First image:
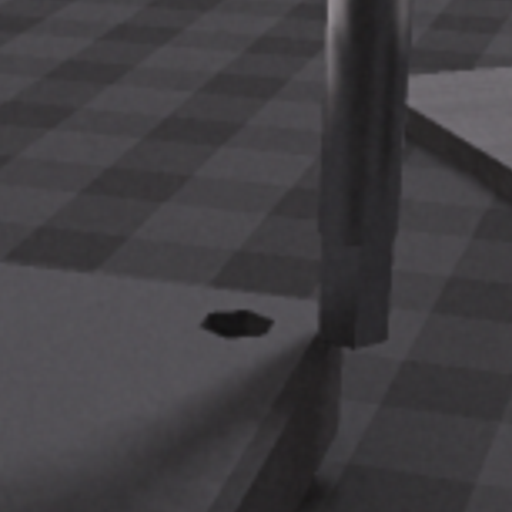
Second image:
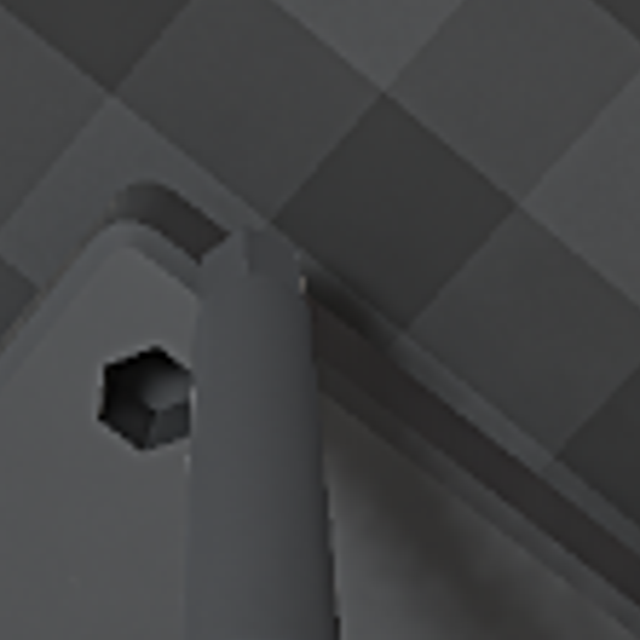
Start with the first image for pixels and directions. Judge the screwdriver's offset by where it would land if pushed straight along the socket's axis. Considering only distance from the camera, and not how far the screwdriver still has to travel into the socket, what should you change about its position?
Move it farther from the camera
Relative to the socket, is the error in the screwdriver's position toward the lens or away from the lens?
Toward the lens
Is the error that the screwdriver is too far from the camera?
No
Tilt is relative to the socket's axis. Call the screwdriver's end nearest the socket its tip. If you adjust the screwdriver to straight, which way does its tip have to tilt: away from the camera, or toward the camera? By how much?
Toward the camera, 5 degrees
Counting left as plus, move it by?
10 mm
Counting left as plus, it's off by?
-10 mm
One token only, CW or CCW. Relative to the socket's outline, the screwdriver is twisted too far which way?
CCW
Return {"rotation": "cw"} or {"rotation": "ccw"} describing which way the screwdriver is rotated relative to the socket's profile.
{"rotation": "ccw"}
